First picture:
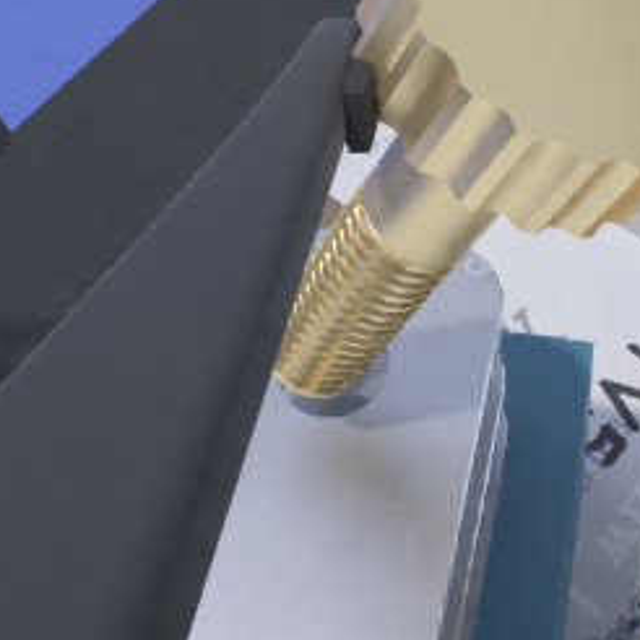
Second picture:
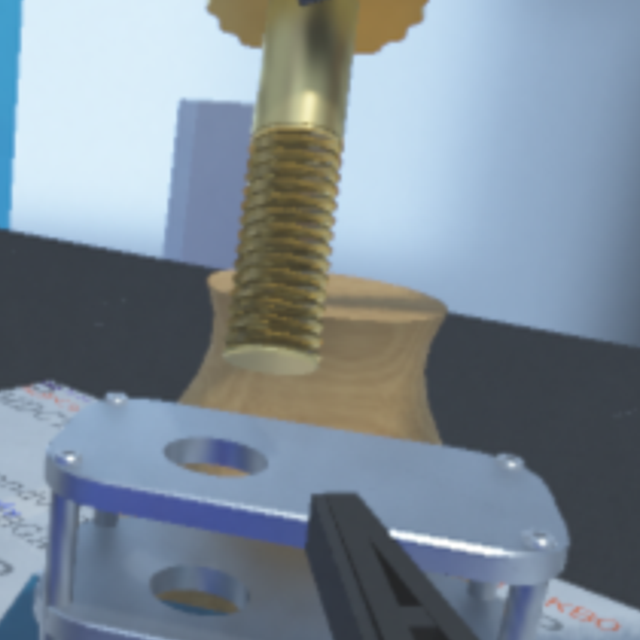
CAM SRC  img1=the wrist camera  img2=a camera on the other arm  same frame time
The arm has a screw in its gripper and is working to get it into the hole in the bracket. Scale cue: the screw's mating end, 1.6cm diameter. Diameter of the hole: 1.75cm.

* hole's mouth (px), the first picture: (334, 367)
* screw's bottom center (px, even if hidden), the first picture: (313, 348)
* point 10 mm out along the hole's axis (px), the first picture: (326, 333)
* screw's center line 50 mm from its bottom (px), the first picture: (461, 157)
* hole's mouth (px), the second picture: (215, 456)
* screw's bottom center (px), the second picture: (270, 364)
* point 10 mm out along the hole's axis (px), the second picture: (222, 399)
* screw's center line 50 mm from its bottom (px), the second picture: (304, 80)
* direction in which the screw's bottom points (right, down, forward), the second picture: [-0.15, 0.97, -0.20]
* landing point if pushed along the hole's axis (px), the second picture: (256, 461)
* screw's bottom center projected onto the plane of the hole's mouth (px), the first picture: (328, 406)
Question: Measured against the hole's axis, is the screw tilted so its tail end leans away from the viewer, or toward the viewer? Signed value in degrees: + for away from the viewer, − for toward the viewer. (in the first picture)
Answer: -12
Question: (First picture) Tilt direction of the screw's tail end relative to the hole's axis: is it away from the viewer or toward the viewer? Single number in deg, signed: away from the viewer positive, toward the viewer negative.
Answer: -12
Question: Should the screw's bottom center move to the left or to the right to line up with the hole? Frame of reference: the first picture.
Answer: right
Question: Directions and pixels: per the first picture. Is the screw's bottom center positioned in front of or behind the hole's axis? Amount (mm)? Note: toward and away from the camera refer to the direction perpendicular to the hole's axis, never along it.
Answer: in front, 6 mm
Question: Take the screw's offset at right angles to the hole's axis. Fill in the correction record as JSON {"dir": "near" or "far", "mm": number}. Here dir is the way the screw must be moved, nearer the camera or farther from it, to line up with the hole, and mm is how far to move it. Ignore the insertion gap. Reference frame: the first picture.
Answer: {"dir": "far", "mm": 6}
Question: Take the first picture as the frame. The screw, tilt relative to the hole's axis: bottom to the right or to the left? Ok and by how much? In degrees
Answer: left, 26 degrees
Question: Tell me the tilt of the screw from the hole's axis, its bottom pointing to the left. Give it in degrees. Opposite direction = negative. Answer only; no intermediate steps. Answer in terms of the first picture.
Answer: 26
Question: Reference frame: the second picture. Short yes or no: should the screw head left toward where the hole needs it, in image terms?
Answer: Yes
